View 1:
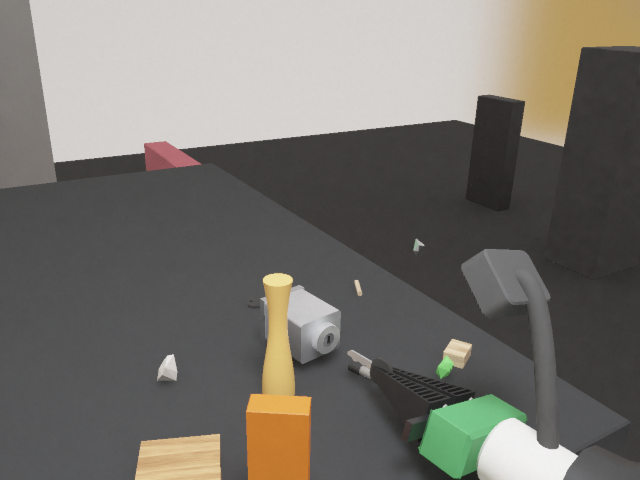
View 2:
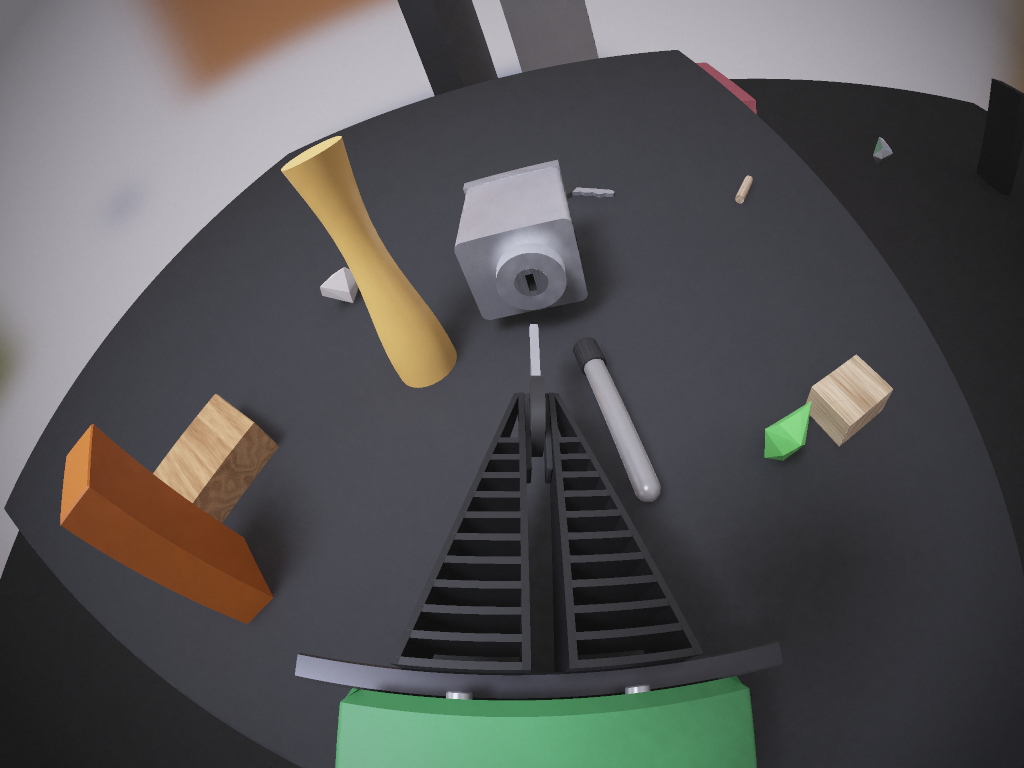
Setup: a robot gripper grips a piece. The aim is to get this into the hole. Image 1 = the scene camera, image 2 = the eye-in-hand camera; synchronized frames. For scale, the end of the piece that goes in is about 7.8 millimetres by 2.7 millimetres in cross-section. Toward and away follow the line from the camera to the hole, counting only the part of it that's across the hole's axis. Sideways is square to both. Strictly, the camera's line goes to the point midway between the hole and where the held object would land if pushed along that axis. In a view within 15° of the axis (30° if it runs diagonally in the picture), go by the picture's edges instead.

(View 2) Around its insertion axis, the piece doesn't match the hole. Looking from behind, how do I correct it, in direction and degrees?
Counter-clockwise by 16°
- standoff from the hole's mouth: 27.4 mm
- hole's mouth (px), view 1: [328, 339]
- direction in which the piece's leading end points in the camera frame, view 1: [-0.64, -0.27, 0.72]
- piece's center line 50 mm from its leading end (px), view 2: [537, 442]
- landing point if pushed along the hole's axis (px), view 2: [531, 282]
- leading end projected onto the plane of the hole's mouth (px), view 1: [328, 339]
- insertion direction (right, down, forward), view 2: [0.00, -0.75, 0.66]
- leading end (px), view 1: [348, 352]
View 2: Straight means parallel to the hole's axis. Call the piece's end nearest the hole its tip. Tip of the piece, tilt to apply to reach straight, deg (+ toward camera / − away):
2°
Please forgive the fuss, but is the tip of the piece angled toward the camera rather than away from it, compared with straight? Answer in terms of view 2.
No
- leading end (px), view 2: [533, 327]
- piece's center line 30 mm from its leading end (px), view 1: [372, 366]
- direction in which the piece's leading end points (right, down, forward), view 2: [0.01, -0.72, 0.69]
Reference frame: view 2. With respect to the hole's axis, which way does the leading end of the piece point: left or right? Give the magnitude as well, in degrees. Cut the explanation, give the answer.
0°
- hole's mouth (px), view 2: [531, 282]
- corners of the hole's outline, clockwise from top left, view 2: [524, 275], [532, 273], [537, 289], [529, 291]
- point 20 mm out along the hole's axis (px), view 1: [342, 349]
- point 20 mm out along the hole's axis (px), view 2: [532, 314]
